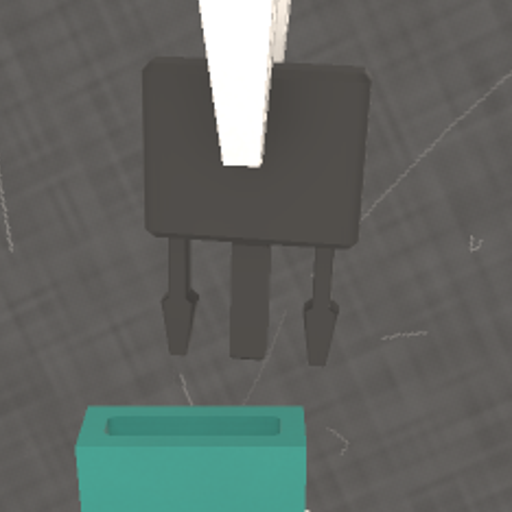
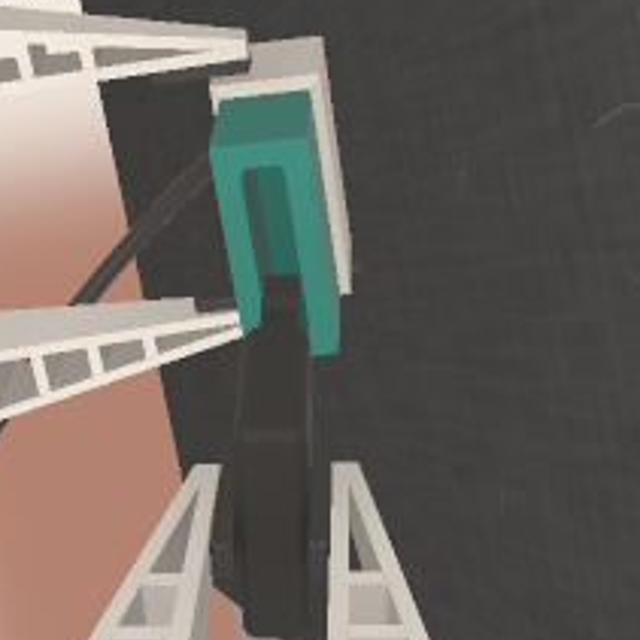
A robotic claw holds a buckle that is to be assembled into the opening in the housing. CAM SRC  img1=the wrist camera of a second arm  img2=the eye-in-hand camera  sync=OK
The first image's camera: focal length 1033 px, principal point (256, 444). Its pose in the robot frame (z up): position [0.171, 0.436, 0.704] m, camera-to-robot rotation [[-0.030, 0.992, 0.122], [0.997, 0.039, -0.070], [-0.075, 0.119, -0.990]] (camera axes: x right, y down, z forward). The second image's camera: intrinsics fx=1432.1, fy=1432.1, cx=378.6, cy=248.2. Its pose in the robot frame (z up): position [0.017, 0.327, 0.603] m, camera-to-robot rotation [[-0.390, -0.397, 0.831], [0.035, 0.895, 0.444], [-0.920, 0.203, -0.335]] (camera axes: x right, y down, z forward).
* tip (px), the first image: (248, 354)
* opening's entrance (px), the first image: (193, 425)
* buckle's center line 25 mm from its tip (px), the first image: (253, 183)
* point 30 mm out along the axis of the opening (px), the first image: (186, 232)
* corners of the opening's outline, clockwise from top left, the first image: (108, 416), (280, 416), (281, 435), (102, 435)
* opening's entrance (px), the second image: (275, 254)
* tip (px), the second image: (284, 348)
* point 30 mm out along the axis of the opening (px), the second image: (263, 366)
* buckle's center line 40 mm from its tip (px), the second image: (273, 543)
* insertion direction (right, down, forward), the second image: [-0.01, -0.44, 0.90]
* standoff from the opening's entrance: 1.16 cm
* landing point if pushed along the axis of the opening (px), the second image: (288, 306)
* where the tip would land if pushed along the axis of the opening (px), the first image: (248, 424)
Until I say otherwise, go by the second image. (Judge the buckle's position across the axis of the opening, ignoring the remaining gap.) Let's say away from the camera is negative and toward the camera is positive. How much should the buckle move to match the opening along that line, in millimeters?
+8.0 mm
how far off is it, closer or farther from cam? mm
farther, 8.0 mm
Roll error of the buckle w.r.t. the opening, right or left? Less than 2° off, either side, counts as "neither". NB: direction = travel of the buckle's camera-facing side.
right
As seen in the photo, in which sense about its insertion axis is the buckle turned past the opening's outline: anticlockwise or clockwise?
clockwise
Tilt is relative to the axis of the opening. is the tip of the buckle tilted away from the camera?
no
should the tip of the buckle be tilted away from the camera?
yes
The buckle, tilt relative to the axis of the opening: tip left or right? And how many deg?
left, 1°
